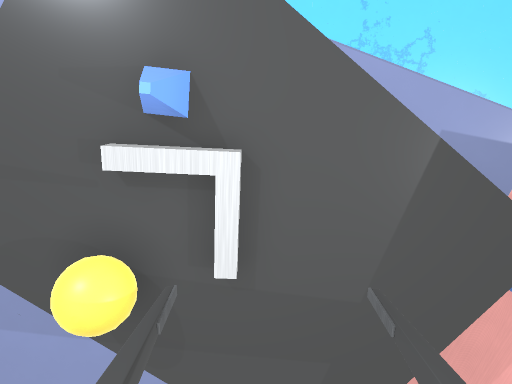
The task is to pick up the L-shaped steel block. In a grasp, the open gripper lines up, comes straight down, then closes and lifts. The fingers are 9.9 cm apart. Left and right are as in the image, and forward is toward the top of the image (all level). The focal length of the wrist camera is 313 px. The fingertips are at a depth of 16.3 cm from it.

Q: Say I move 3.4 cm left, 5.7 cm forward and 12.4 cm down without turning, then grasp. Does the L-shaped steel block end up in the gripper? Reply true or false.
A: false

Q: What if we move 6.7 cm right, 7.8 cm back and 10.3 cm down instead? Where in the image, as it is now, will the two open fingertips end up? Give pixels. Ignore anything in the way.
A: (284, 303) and (394, 304)

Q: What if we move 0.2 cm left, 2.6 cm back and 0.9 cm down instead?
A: (180, 321) and (354, 323)

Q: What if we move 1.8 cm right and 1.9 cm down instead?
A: (216, 271) and (387, 273)

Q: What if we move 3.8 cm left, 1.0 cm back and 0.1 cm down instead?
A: (107, 305) and (293, 307)
